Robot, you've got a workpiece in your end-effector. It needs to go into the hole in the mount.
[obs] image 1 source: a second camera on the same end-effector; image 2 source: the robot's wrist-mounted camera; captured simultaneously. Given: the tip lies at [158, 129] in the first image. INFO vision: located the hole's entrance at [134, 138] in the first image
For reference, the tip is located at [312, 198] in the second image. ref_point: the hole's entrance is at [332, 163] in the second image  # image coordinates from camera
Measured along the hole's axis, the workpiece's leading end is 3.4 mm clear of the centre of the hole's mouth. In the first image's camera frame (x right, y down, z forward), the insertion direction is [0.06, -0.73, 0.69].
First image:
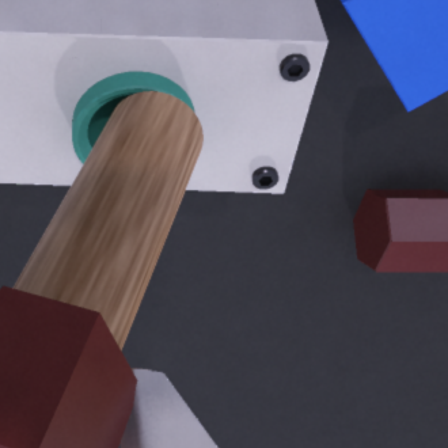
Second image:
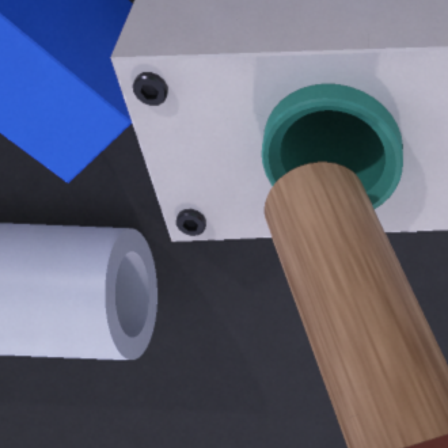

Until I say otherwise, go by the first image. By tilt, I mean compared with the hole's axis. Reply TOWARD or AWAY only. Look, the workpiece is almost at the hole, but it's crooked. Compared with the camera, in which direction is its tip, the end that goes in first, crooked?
AWAY
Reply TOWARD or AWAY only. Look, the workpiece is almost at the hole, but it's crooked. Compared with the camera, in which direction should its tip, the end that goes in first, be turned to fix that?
TOWARD
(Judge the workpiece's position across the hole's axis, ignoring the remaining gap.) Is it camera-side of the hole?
Yes.
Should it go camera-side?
No.
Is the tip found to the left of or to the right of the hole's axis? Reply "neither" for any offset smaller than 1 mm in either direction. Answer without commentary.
Right
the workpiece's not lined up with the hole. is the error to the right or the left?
to the right
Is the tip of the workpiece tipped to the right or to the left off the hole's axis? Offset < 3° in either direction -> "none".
Right
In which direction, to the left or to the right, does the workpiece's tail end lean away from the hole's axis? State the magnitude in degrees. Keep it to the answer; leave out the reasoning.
17° left
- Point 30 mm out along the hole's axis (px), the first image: [138, 239]
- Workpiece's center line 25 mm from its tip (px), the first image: [124, 198]
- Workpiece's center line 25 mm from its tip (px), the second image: [350, 289]
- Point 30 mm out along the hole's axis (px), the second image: [325, 267]
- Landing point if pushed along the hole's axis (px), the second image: [313, 188]
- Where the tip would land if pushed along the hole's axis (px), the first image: [157, 118]
